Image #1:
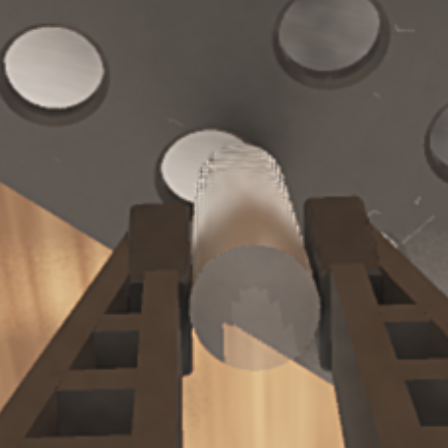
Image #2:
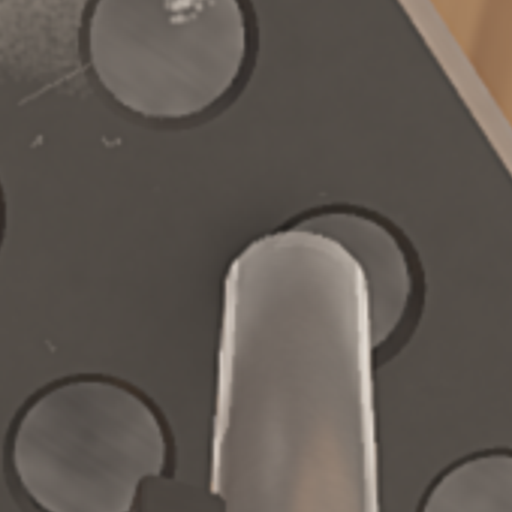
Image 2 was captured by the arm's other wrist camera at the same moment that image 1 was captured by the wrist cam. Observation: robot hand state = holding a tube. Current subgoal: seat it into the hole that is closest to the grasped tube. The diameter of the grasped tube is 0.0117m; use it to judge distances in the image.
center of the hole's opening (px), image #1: [209, 176]
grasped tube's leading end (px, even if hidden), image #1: [240, 186]
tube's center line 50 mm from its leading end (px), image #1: [251, 280]
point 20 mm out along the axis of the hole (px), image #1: [213, 259]
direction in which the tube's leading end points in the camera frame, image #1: [0.06, -0.15, 0.99]
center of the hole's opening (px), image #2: [337, 292]
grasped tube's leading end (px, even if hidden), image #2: [295, 289]
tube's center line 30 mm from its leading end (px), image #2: [293, 487]
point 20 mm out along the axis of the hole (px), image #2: [367, 330]
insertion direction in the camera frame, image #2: [-0.01, -0.21, 0.98]
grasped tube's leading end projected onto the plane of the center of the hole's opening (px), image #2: [291, 283]
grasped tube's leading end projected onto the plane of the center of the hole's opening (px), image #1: [238, 172]
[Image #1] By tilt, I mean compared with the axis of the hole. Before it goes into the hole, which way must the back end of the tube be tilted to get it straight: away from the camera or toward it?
The back end must be tilted 20° away from the camera.
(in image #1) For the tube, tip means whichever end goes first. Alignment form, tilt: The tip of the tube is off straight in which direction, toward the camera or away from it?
The tip is off straight by 20° away from the camera.
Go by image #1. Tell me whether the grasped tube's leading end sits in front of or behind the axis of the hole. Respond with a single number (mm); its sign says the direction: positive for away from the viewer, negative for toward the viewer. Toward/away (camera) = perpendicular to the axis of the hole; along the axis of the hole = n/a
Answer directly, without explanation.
0
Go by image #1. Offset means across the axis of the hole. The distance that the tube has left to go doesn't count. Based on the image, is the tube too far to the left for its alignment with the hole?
No
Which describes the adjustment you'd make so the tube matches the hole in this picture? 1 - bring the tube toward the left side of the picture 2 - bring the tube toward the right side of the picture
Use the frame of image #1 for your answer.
1
